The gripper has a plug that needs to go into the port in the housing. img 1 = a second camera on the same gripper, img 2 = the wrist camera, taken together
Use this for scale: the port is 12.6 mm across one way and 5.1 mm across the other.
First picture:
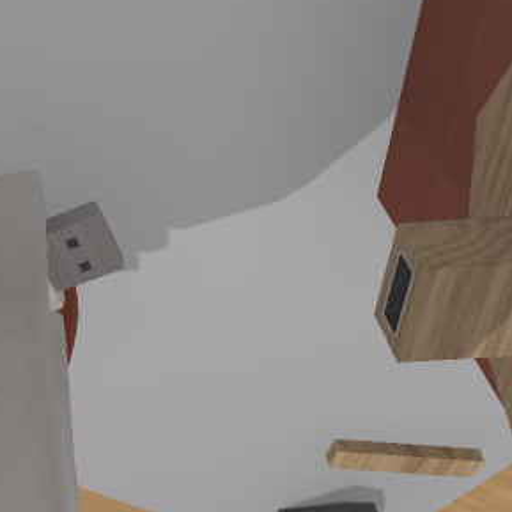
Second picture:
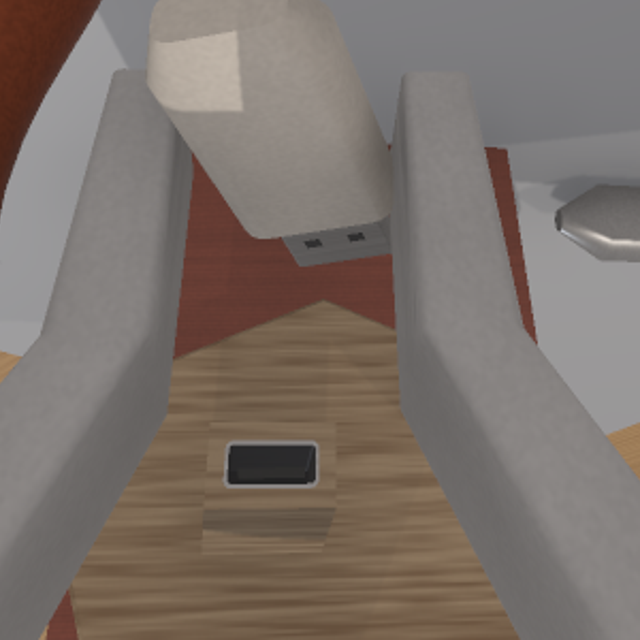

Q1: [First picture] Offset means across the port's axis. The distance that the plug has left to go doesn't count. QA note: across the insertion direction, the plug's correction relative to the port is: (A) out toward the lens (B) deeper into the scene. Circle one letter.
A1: A
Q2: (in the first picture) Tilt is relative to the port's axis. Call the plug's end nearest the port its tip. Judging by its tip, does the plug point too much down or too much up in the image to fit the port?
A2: up
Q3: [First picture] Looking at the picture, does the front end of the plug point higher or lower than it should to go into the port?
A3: higher
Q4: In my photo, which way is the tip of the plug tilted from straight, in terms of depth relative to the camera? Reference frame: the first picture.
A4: Toward the camera
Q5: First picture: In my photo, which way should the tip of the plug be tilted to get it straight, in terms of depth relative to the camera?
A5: Away from the camera
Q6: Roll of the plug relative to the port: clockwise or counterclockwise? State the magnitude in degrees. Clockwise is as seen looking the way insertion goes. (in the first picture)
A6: 0°
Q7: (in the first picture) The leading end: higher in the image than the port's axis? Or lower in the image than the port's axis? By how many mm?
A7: Higher, 12 mm
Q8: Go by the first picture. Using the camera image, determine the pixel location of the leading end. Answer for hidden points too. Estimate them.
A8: [110, 234]
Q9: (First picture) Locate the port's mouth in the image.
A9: [397, 294]
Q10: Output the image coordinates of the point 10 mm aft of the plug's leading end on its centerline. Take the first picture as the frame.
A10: [54, 255]
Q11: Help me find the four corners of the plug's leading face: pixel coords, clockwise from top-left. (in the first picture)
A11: [95, 199], [122, 252], [125, 269], [97, 215]
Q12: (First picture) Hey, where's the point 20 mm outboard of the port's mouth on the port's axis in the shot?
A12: [265, 302]
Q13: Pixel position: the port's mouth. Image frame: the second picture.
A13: [272, 464]
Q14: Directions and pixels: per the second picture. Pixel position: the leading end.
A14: [346, 243]
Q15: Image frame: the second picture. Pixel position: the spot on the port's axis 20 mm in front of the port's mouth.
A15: [281, 413]
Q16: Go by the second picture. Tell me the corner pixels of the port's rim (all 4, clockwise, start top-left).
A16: [229, 444], [315, 444], [315, 483], [226, 484]
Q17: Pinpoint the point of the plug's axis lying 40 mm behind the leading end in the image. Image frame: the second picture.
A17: [246, 58]
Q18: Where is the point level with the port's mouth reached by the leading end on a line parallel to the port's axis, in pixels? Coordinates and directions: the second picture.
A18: [315, 376]
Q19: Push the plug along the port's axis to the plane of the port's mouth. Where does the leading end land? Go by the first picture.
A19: [379, 215]
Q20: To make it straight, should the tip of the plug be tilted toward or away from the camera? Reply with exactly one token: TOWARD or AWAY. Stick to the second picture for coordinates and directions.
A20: TOWARD
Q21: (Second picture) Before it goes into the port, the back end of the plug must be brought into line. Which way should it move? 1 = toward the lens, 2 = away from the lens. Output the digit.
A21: 2
